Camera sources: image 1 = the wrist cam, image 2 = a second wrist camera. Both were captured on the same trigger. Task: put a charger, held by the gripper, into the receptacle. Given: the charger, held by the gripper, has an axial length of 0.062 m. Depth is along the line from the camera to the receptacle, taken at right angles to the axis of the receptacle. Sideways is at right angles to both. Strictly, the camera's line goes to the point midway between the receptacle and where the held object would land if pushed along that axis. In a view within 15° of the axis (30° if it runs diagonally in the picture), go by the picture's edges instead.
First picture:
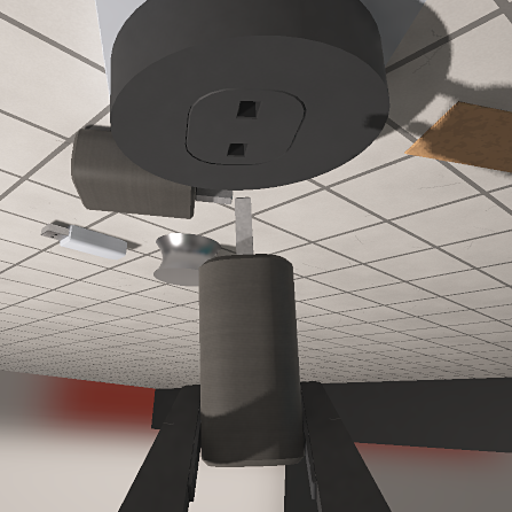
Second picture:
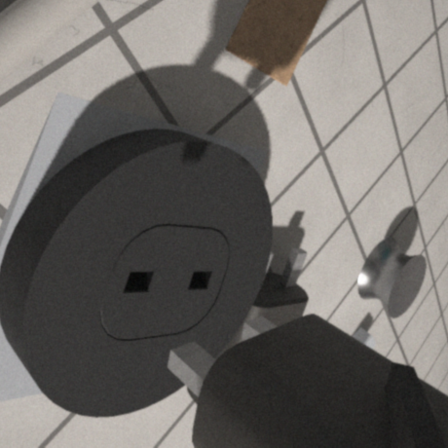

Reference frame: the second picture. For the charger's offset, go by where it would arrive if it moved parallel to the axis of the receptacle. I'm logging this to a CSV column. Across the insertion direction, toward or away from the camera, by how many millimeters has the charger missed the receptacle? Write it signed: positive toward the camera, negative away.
3.9
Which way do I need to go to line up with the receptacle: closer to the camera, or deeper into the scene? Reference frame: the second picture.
Deeper into the scene.
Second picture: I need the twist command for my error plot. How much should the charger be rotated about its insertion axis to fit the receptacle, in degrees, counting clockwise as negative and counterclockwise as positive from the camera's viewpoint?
-11°
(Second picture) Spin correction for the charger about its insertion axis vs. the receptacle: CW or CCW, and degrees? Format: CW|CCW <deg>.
CW 11
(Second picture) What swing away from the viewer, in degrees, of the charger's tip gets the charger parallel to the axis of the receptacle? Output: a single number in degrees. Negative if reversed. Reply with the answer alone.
1
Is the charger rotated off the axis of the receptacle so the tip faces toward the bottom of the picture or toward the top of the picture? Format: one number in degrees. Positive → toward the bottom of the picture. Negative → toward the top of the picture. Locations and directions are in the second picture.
-1
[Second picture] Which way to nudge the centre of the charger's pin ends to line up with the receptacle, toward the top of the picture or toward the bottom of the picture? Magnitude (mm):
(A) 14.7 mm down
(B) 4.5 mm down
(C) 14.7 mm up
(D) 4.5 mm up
D
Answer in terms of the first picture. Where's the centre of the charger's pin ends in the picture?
(244, 217)
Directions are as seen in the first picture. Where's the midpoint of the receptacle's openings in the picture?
(243, 131)
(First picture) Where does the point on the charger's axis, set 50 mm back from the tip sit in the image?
(251, 407)
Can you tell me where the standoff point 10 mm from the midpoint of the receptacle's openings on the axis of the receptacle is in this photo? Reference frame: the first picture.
(245, 162)
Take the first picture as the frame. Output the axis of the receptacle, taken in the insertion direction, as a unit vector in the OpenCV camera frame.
[-0.05, -0.97, 0.26]
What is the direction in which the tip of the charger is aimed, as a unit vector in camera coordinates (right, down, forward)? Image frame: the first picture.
[-0.03, -0.97, 0.25]
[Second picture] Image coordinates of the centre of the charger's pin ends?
(217, 338)
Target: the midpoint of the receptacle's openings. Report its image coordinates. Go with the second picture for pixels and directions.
(172, 280)
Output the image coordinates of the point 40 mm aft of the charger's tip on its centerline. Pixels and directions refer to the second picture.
(347, 442)
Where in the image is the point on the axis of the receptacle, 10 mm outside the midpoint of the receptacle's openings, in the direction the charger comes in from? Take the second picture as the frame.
(192, 295)
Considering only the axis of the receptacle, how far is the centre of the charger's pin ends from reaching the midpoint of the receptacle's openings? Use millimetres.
29.4 mm
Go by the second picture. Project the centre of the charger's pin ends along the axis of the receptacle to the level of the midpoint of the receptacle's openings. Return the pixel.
(154, 288)
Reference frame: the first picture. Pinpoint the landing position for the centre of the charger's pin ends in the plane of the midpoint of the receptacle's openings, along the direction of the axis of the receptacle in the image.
(238, 121)
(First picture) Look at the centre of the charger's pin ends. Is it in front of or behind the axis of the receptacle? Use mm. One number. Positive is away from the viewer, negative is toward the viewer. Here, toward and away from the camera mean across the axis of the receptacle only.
-5.8
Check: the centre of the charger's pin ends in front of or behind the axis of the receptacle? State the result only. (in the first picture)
In front
